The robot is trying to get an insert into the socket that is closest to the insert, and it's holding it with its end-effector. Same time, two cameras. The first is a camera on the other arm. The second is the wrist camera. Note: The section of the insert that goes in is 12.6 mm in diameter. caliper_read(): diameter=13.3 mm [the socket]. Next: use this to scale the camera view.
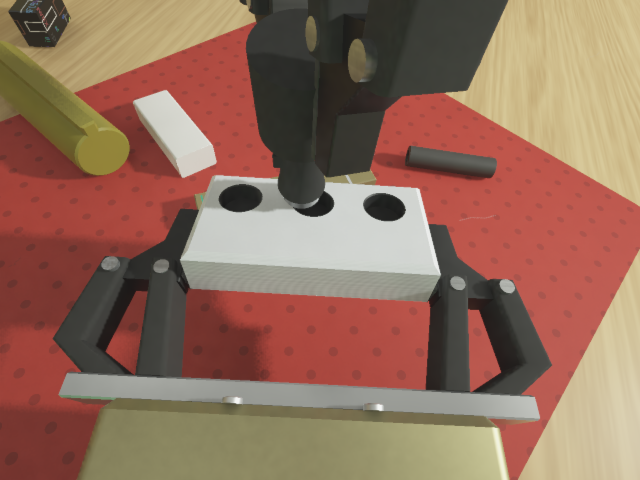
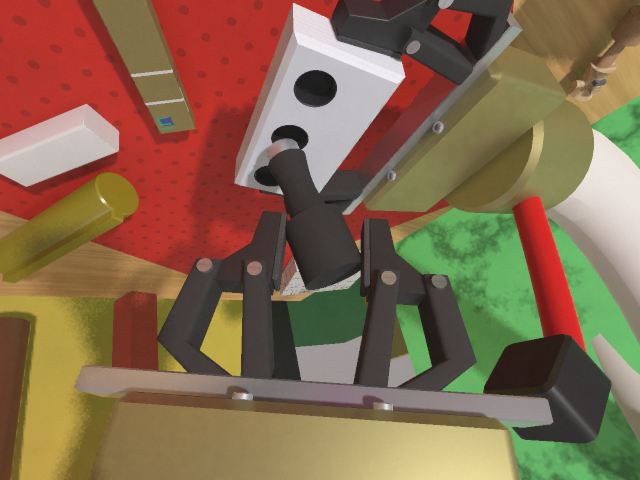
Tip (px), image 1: (301, 192)
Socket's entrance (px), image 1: (312, 202)
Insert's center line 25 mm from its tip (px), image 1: (301, 144)
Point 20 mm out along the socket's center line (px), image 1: (315, 149)
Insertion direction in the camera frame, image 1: [-0.06, 0.67, 0.74]
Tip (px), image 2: (281, 149)
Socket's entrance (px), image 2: (290, 139)
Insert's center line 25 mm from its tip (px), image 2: (304, 203)
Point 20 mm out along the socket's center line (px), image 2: (290, 181)
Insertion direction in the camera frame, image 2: [-0.05, -0.88, 0.48]
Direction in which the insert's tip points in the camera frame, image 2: [-0.37, -0.87, 0.32]
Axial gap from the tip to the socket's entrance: 0.0022 m
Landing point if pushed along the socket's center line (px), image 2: (281, 144)
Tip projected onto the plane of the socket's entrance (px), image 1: (301, 197)
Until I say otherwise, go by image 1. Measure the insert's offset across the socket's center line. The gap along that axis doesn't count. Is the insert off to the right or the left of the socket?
It's off to the left.
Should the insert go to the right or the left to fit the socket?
It should go to the right.
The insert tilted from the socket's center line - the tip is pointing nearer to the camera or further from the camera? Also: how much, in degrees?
Further, 20°
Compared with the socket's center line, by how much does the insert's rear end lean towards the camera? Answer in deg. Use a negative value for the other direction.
20
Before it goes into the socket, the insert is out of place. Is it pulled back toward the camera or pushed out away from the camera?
Pushed out
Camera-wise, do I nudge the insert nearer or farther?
nearer
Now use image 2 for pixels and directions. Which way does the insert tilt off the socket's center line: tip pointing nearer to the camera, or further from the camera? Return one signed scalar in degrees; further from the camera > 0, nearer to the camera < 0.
-6
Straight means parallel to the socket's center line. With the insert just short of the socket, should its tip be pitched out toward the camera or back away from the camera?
Back away from the camera
